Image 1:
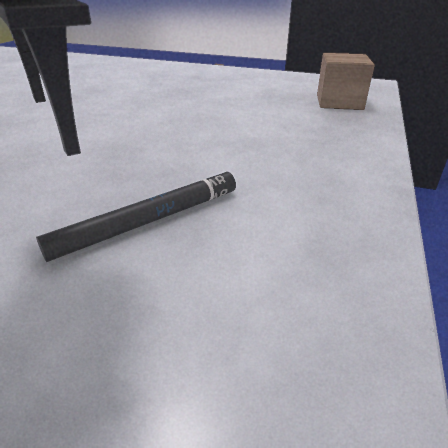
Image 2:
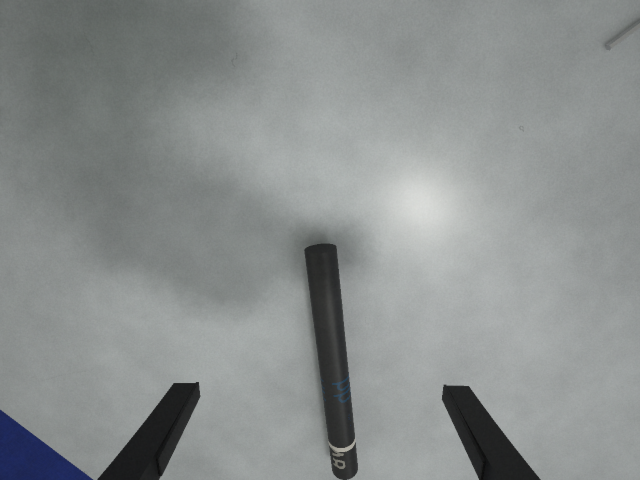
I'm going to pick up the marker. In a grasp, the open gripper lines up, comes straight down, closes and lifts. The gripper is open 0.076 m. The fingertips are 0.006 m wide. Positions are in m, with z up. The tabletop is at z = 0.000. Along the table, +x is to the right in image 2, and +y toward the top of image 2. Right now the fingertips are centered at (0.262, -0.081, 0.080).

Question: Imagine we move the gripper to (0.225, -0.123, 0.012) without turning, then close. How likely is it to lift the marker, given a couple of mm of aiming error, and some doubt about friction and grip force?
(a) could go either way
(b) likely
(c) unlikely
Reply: c

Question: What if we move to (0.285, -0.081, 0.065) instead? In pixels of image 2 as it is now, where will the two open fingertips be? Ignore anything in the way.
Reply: (276, 359) and (490, 361)

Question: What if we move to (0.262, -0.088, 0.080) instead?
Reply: (201, 407) and (440, 410)
